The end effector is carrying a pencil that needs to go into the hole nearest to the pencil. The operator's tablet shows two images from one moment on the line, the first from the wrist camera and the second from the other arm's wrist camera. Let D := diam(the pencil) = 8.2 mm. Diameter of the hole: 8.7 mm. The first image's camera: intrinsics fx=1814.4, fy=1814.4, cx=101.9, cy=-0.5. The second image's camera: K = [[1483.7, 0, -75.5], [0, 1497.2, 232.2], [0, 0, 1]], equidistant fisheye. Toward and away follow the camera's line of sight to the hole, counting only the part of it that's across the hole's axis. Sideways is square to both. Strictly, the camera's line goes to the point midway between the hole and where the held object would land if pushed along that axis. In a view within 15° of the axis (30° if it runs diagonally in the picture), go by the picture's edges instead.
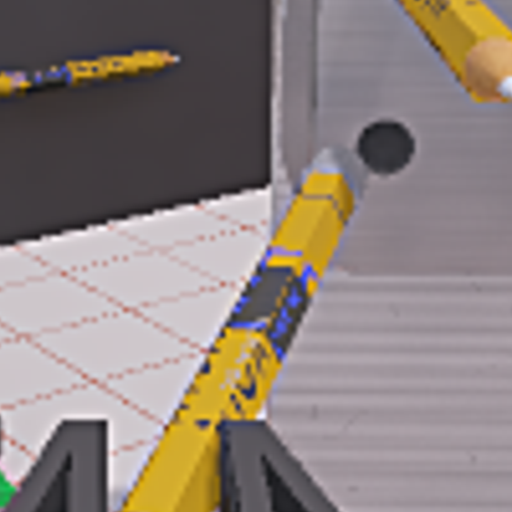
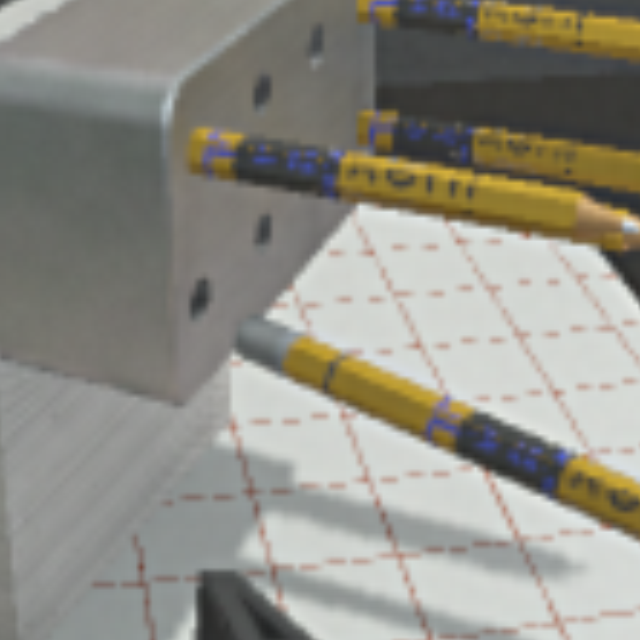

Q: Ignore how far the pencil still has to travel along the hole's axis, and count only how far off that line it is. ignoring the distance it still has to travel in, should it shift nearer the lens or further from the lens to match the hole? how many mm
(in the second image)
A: further from the lens, 7 mm
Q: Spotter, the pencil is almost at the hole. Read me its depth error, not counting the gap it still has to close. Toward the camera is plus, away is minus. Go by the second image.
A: +7 mm
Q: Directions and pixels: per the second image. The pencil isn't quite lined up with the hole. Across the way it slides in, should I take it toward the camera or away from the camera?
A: away
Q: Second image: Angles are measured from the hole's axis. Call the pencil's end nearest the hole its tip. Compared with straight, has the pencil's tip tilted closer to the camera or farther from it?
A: Farther from the camera.
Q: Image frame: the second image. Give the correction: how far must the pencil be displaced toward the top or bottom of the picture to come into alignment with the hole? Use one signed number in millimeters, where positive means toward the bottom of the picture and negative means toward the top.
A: -4 mm
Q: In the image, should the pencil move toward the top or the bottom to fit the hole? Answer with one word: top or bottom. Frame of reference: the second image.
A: top
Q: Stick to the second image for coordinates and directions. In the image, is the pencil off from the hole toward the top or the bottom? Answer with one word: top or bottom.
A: bottom
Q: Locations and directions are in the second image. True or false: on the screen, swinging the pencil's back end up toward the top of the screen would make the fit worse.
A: False
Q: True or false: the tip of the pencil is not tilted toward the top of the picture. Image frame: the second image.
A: False
